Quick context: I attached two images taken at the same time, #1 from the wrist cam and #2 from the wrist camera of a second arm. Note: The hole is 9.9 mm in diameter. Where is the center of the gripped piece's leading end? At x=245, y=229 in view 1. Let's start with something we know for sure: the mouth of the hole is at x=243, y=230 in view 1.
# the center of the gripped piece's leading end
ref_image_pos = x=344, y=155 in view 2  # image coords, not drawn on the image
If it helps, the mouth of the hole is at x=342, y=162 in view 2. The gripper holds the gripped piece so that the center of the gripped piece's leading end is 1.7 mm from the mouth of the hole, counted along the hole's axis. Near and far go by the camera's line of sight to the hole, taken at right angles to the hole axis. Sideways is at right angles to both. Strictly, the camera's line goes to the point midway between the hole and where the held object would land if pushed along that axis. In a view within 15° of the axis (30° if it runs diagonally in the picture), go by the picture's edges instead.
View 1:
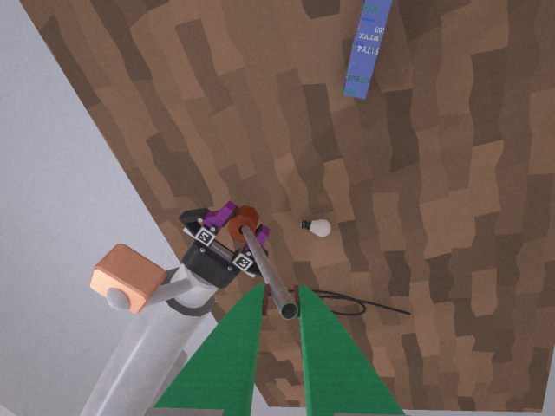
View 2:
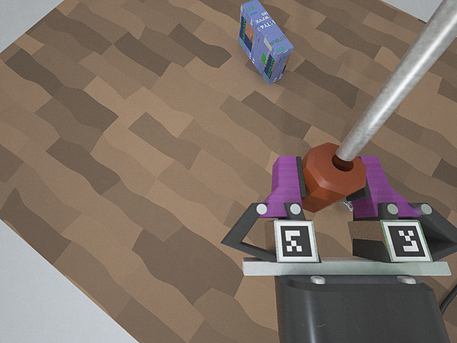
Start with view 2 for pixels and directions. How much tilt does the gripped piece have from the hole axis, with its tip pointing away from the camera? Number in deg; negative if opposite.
-14
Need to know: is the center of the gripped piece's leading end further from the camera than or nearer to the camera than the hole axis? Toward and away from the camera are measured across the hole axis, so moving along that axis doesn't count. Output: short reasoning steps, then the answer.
View 2: tip at x=344, y=155, hole at x=342, y=162
View 1: tip at x=245, y=229, hole at x=243, y=230
Let g be the gap along the axis, d the offset away from view 2's camera, and s the offset downward in view 2
s ≈ -1.7 mm
In view 2 it looks 2.7 mm out along the axis: 0.7 g + 0.72 d + 0.01 s = 2.7
In view 1 it looks 1.4 mm across the axis (right is positive): 0.94 d + 0.35 s = 1.4
Solving: g = 1.7 mm, d = 2.1 mm
Answer: Further
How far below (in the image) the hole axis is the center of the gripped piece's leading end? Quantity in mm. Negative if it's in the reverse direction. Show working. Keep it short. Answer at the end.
Tip at x=344, y=155, hole at x=342, y=162
Gap along the axis ≈ 1.7 mm
Pushed straight in, it lands at x=342, y=157
Its miss has a component of 4.0 px toward the top of the picture
Scale that way ≈ 2.31 px/mm
Offset = 4.0 / 2.31 = 1.7 mm
Answer: -1.7
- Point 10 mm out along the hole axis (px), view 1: x=242, y=234
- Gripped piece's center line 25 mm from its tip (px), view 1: x=248, y=235
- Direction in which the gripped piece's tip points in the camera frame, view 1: [-0.23, -0.16, 0.96]
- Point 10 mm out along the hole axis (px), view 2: x=356, y=150
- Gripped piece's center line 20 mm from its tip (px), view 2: x=374, y=115
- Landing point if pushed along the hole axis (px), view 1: x=245, y=228
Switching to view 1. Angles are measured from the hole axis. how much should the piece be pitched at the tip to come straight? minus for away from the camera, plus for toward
+14°
